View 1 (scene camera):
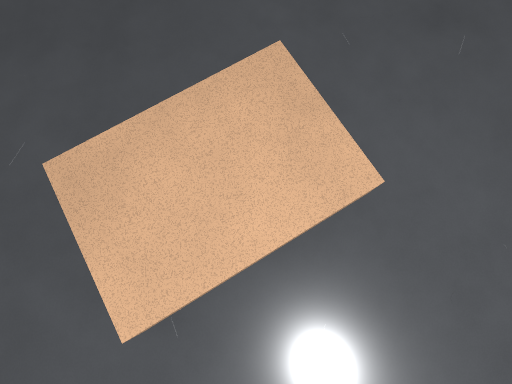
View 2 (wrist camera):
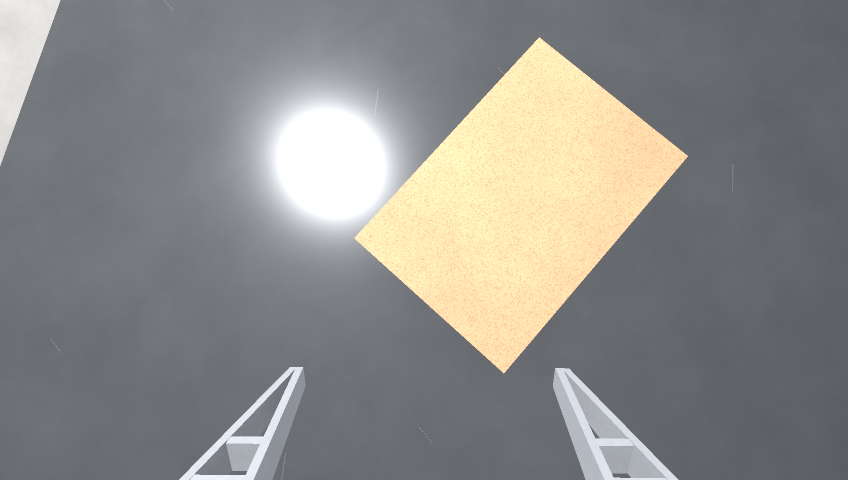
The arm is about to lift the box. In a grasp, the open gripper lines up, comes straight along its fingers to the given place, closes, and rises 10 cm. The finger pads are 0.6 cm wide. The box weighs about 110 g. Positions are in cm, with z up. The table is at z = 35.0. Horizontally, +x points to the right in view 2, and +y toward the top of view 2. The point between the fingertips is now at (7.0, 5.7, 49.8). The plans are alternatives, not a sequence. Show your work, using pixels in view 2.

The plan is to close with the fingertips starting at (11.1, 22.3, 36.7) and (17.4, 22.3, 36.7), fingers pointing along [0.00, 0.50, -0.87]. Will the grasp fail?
Open fingertips: (495, 51) and (601, 51)
Their height above the table: 1.7 cm
Way in: clear.
The fingers overlap it by 1.4 cm from their tips.
They meet a corner or a slope.
That's too steep for friction to hold.
Answer: Yes.

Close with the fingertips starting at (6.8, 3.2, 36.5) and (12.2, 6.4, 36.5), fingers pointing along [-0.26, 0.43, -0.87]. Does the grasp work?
Open fingertips: (424, 380) and (522, 320)
Their height above the table: 1.5 cm
Way in: a finger hits the box at (535, 334).
Answer: No.
